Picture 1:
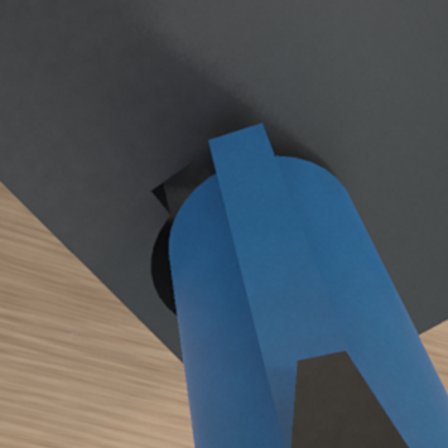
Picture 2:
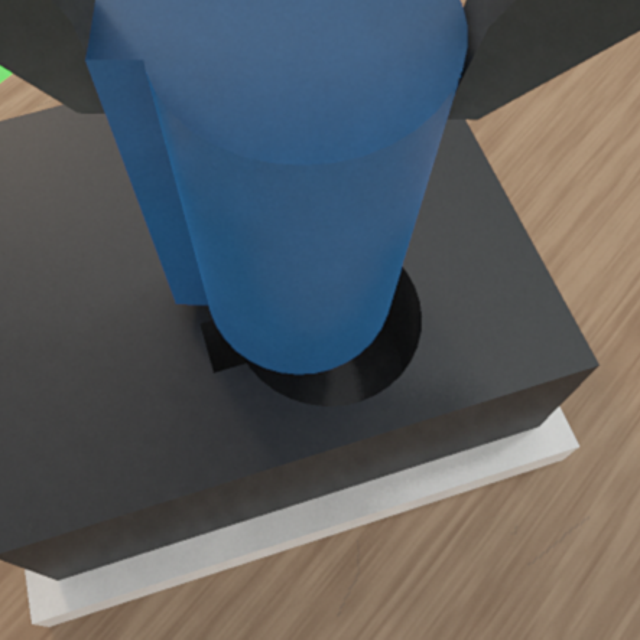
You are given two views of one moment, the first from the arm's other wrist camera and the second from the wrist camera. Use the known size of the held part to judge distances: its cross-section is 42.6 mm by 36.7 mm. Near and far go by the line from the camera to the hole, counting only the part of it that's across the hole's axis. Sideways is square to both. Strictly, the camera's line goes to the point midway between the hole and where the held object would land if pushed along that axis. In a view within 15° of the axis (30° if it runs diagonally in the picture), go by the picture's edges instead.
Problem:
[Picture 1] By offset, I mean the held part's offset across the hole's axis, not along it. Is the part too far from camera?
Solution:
No

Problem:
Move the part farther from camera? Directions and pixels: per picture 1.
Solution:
Yes

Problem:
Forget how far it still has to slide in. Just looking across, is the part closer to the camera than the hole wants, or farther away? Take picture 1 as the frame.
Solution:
closer

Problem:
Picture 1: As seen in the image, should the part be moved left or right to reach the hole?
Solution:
Left

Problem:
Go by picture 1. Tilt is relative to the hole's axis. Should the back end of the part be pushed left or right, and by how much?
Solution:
Right, 3°

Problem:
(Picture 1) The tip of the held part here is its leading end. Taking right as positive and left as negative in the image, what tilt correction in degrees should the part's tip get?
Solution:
-3°

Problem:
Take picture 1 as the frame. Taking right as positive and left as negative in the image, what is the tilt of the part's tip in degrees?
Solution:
3°

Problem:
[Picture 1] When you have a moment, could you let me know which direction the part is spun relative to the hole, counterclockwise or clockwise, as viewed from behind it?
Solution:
Clockwise
